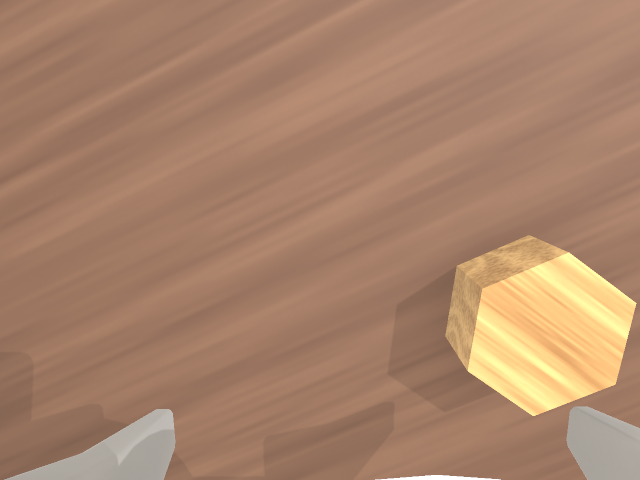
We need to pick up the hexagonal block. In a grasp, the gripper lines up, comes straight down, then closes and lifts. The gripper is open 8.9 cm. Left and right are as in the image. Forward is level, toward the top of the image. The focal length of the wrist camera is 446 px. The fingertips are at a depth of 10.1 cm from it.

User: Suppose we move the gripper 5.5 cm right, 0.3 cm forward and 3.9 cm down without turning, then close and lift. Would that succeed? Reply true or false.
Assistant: true

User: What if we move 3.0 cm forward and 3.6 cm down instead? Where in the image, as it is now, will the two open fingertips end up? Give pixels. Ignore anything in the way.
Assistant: [207, 259] and [513, 256]

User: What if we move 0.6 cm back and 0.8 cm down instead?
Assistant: [186, 431] and [548, 429]

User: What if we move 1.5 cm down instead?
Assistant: [193, 392] and [536, 389]
